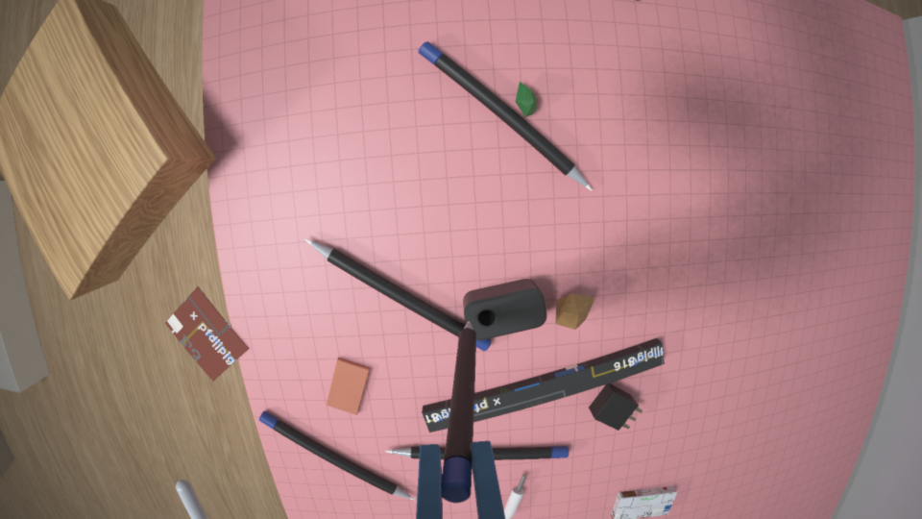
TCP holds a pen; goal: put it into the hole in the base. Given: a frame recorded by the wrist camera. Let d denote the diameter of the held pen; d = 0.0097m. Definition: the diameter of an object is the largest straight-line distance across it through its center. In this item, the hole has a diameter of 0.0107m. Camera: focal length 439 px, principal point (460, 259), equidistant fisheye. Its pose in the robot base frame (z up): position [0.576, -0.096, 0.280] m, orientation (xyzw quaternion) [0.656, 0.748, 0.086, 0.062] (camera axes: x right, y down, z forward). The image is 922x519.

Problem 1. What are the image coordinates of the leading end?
(468, 322)
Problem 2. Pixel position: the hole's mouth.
(486, 318)
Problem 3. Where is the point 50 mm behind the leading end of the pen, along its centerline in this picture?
(465, 360)
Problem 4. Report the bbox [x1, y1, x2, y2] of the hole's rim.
[478, 310, 495, 326]
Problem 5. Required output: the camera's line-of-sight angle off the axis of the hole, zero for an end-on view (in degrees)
20°
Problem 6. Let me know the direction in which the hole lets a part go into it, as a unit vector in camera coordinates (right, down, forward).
[-0.02, -0.21, 0.98]
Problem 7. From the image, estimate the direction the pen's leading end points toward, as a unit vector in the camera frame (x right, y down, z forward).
[0.05, -0.25, 0.97]
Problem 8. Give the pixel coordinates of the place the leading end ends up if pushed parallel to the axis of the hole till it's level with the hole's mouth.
(468, 317)
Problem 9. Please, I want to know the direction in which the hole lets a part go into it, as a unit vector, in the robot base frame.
[0.00, 0.00, -1.00]
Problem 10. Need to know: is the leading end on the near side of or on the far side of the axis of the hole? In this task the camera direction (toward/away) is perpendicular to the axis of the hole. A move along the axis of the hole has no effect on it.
near side
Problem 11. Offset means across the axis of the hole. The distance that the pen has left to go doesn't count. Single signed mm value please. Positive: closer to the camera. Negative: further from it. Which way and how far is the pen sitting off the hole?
3
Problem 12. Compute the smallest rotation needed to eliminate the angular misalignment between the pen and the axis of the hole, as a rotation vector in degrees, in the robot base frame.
[-3, -3, 0]
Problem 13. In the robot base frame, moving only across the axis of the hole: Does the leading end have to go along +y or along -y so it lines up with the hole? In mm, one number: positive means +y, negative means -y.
11
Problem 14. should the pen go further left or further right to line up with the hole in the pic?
further right
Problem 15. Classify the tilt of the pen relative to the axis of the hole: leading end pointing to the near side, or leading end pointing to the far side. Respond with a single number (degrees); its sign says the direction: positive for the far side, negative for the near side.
-2
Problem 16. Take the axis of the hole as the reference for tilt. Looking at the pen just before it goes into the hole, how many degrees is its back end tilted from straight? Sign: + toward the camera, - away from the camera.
-2°
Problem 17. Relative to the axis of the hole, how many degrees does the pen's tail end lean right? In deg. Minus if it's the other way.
-4
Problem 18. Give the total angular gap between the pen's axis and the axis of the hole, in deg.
4°
